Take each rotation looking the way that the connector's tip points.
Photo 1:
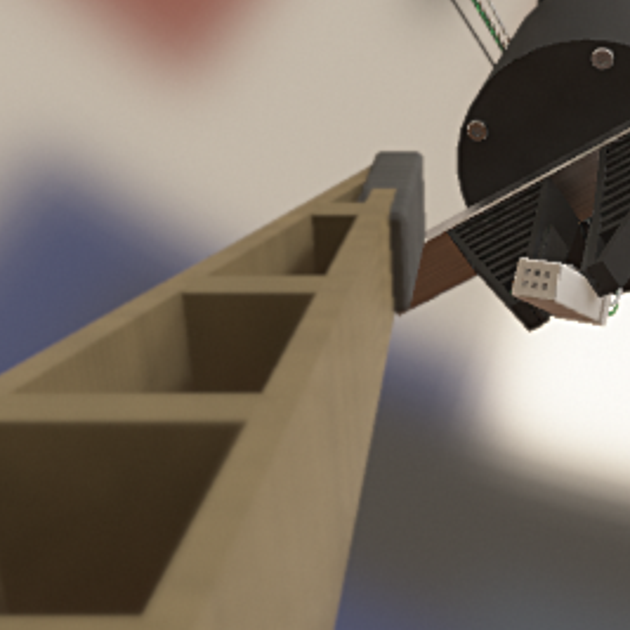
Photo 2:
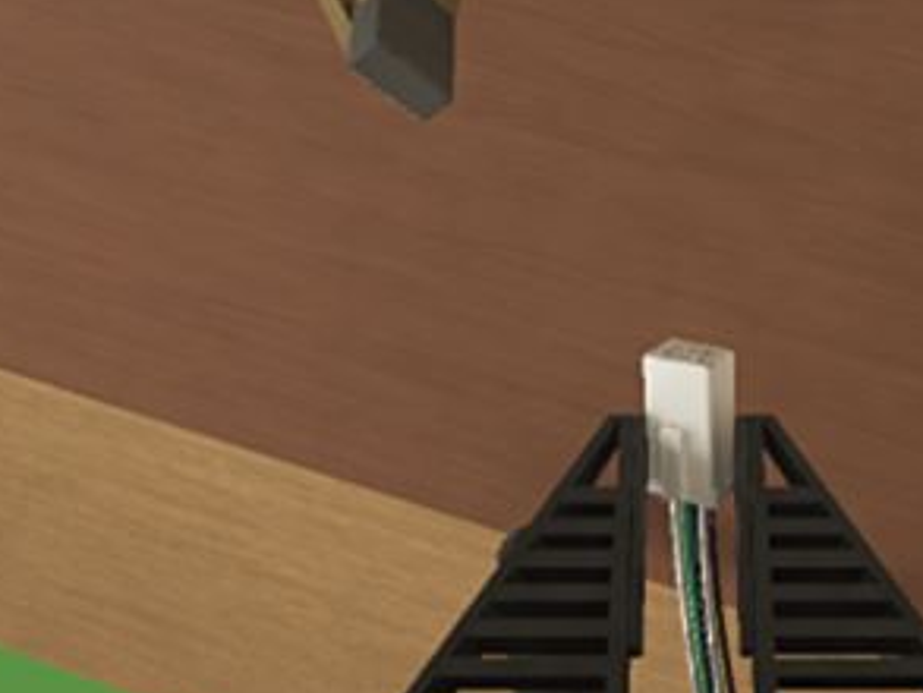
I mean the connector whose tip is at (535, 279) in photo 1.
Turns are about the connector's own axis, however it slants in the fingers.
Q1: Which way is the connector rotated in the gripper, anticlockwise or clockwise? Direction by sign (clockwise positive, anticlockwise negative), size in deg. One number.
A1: -31
